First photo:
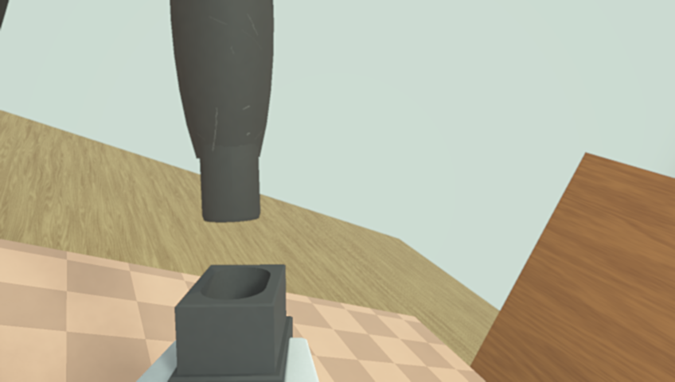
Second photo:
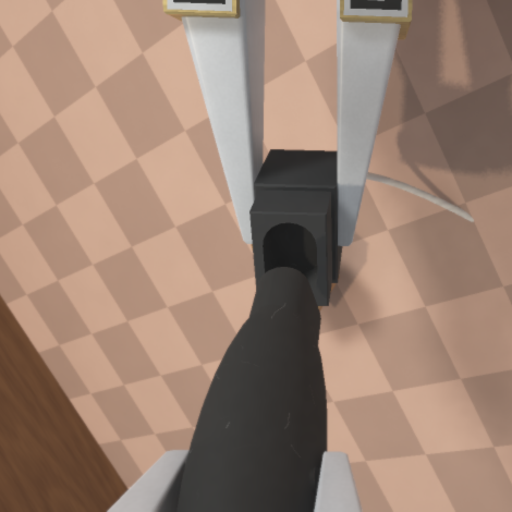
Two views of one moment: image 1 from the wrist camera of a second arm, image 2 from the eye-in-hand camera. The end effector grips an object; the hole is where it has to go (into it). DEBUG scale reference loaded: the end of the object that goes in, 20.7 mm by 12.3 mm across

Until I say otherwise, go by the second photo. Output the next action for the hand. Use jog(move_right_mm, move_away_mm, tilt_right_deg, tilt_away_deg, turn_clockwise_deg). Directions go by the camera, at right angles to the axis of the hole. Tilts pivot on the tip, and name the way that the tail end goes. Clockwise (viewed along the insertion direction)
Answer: jog(-2.4, -2.3, -2, -3, 15)

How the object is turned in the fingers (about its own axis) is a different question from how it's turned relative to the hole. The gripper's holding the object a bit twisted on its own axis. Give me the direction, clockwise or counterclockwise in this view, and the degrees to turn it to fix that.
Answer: Clockwise, 14.9°

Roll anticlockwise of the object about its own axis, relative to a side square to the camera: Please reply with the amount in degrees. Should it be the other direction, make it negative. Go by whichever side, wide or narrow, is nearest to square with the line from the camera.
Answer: 26.2
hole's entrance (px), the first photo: [237, 281]
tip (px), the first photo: [230, 216]
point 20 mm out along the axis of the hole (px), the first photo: [235, 192]
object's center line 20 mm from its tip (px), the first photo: [227, 126]
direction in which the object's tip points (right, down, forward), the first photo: [0.02, 1.00, 0.07]
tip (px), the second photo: [290, 301]
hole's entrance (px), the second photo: [290, 261]
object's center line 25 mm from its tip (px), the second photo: [277, 373]
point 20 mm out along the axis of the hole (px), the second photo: [278, 304]
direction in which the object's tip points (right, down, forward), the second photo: [-0.04, -0.52, 0.85]
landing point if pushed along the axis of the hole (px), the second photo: [297, 271]
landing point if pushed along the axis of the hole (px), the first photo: [232, 277]

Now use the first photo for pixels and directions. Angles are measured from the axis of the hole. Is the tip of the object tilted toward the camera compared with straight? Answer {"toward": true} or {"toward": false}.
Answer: {"toward": true}
